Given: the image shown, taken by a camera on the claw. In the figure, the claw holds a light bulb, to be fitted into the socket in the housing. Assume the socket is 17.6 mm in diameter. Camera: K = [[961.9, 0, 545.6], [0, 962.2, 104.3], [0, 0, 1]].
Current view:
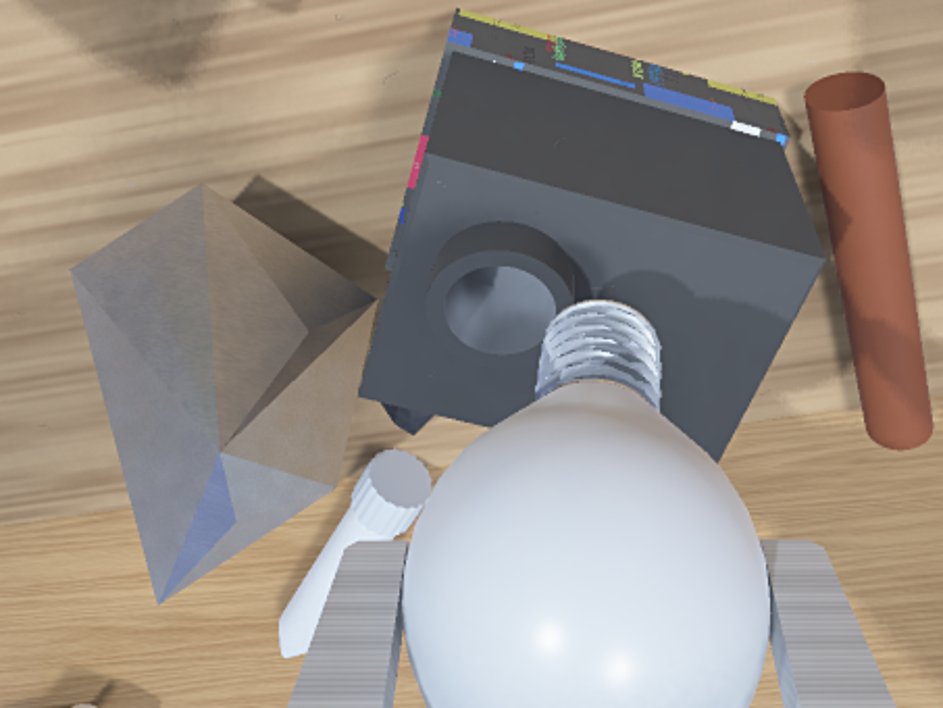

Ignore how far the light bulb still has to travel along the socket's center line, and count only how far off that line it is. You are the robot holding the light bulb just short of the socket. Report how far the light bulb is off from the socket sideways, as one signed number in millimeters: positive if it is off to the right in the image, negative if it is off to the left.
+15 mm
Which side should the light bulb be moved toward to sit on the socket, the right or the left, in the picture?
left
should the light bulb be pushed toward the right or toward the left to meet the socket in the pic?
toward the left
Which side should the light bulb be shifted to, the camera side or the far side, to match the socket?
The far side, 4 mm.
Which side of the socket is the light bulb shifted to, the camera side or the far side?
The camera side, 4 mm.
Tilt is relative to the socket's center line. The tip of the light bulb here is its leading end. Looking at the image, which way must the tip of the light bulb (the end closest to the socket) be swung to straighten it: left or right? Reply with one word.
left
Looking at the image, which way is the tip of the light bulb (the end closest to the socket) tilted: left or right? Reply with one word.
right
